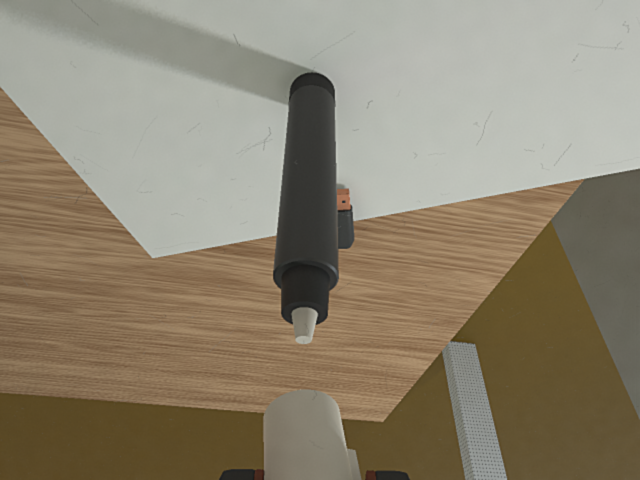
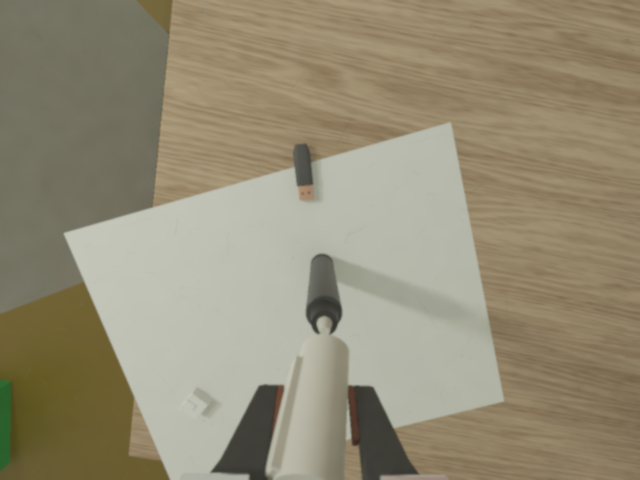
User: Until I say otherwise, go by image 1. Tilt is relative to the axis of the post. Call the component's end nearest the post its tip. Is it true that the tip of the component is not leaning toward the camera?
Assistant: Yes

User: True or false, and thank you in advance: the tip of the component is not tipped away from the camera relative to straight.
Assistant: False

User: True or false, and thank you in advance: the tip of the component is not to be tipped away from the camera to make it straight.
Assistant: True

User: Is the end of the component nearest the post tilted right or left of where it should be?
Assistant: left

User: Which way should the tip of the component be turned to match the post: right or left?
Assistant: Right

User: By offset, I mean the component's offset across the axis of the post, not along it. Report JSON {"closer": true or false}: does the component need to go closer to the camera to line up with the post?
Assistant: {"closer": true}

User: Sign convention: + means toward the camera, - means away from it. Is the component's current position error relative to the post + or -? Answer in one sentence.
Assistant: The error is -.
